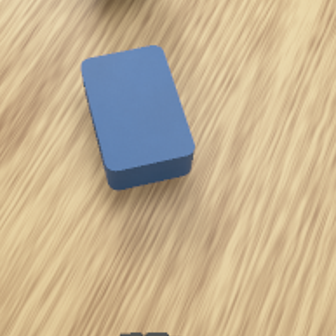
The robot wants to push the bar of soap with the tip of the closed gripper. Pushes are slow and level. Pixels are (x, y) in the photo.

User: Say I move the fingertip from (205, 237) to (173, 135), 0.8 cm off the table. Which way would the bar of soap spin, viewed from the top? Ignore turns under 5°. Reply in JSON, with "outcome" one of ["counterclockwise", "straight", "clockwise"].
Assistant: {"outcome": "counterclockwise"}
